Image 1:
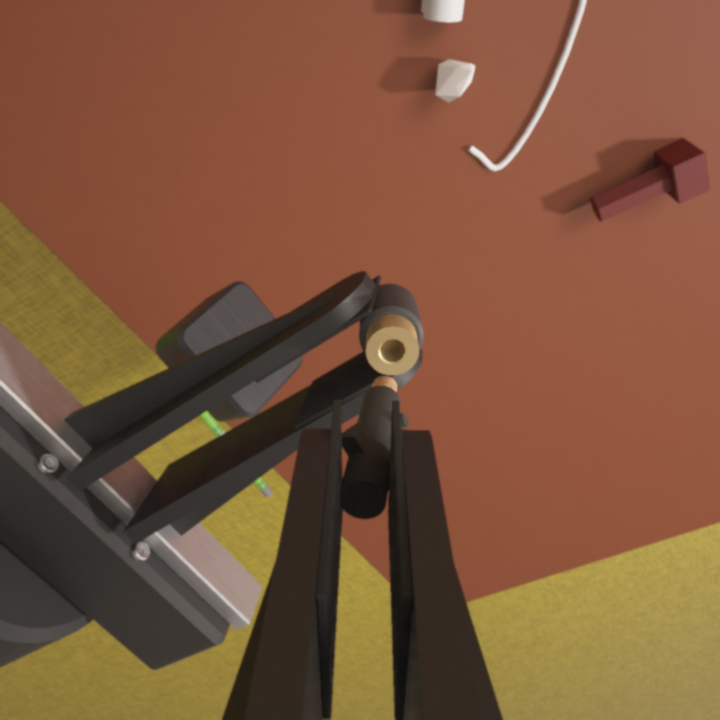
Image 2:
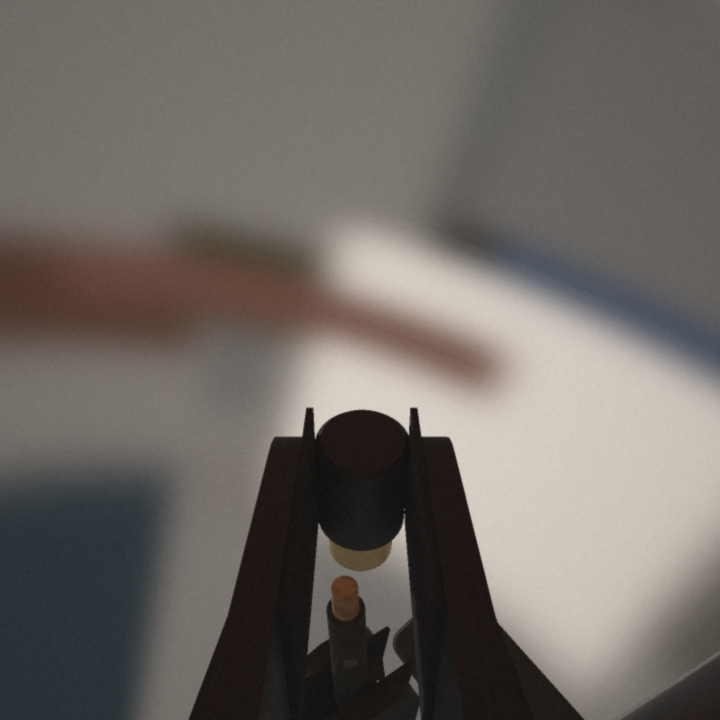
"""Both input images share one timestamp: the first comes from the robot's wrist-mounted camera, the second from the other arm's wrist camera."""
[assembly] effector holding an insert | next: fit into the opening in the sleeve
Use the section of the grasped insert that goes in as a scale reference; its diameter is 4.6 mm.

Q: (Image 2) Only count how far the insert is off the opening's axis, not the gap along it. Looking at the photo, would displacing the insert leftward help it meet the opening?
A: No
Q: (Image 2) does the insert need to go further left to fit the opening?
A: no
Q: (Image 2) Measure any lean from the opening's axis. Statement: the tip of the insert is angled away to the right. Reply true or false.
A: false
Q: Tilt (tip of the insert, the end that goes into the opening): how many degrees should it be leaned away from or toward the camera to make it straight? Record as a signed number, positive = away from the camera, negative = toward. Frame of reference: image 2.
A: -6°
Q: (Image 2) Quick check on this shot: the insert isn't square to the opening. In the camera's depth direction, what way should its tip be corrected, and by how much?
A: Toward the camera, 6°
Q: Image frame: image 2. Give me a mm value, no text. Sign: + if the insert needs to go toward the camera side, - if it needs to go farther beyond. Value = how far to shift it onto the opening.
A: -3.7
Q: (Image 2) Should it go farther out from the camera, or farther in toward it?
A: Farther out from the camera, 3.7 mm.
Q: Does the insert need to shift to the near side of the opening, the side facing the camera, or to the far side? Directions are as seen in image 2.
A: far
